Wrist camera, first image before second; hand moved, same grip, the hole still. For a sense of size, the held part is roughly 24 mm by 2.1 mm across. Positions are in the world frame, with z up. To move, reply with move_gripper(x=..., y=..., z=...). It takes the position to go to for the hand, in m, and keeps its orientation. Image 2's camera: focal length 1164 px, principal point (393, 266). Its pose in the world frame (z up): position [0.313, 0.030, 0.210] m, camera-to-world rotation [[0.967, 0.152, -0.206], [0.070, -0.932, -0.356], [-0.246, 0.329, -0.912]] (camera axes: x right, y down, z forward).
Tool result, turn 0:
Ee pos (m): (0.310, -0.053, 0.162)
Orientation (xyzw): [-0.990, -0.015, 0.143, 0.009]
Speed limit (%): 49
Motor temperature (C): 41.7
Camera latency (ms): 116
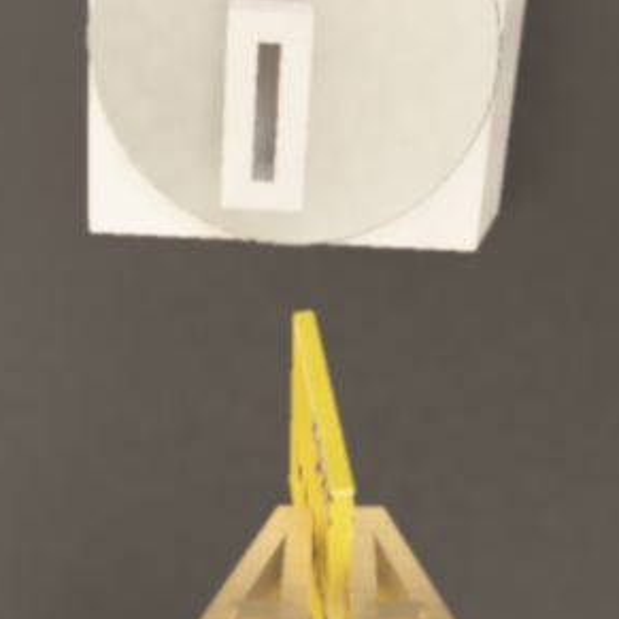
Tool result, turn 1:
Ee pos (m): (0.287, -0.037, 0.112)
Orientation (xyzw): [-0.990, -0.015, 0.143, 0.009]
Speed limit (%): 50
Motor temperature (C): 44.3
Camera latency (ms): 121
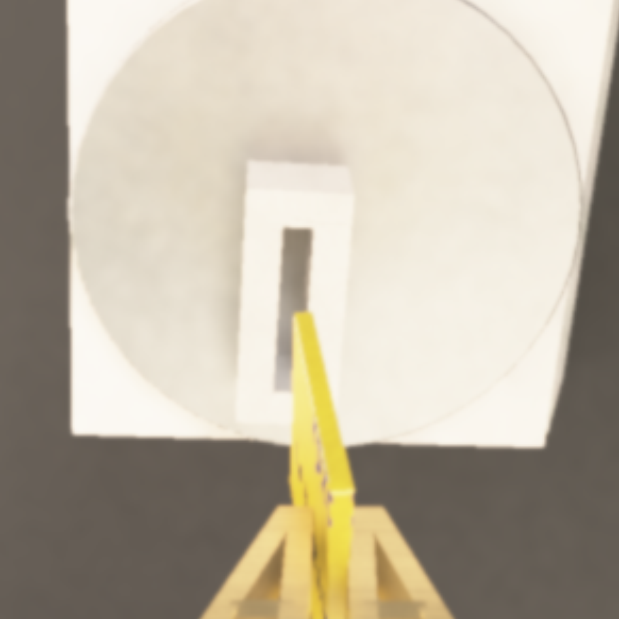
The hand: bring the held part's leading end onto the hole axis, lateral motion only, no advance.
move_gripper(x=0.287, y=-0.041, z=0.112)
